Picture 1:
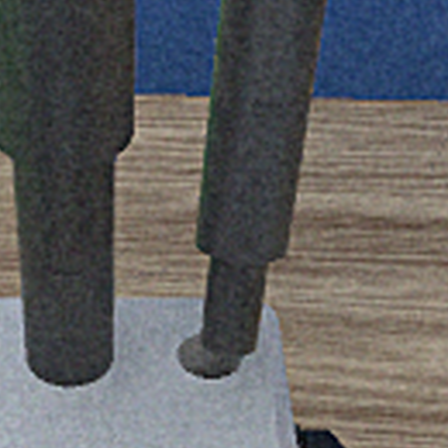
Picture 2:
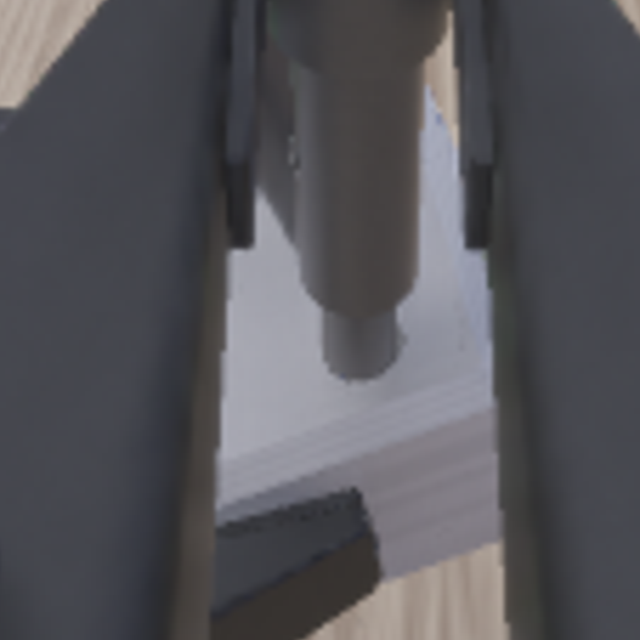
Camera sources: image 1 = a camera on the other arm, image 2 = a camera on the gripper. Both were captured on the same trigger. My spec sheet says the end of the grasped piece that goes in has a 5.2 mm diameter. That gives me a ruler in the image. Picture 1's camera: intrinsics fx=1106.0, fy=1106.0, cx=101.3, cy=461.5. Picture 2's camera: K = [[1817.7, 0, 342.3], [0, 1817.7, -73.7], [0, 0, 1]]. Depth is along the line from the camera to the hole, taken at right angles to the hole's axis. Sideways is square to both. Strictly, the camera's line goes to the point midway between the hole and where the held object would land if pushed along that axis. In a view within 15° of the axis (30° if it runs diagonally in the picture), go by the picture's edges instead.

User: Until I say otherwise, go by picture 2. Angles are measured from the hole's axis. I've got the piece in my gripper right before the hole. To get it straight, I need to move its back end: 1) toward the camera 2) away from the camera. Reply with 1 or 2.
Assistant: 2
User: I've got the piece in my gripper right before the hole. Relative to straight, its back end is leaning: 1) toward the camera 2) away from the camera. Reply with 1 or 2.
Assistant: 1
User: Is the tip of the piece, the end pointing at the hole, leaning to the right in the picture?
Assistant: No
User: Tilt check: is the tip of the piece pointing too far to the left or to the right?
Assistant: left
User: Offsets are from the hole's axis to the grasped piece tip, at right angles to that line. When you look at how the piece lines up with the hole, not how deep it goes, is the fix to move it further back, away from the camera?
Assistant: Yes
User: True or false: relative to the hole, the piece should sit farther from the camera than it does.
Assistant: True
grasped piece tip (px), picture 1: (228, 344)
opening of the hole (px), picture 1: (209, 355)
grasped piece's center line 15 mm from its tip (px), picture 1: (249, 180)
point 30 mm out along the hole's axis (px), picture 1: (241, 51)
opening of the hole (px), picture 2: (364, 346)
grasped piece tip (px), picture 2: (358, 351)
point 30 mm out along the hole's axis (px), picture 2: (208, 69)
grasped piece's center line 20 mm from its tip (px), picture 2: (358, 162)
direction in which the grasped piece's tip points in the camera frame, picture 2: [0.00, 0.76, 0.66]
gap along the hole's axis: 2 mm
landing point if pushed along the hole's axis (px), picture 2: (365, 364)
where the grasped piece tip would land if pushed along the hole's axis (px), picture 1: (226, 357)
